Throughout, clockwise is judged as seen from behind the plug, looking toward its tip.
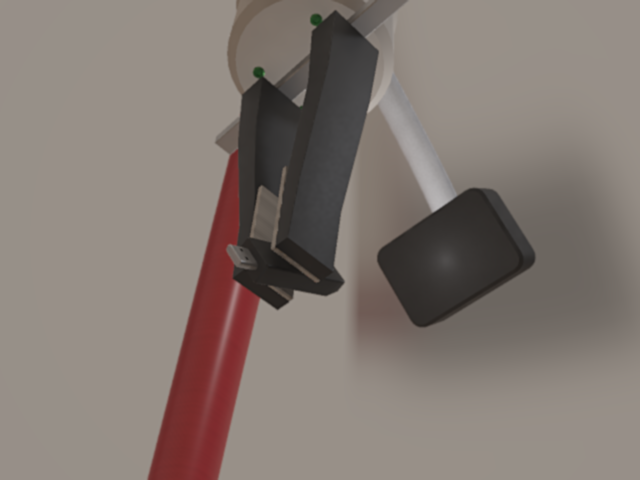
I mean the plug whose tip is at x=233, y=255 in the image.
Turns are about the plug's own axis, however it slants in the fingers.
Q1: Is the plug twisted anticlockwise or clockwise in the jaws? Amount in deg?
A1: 17° clockwise
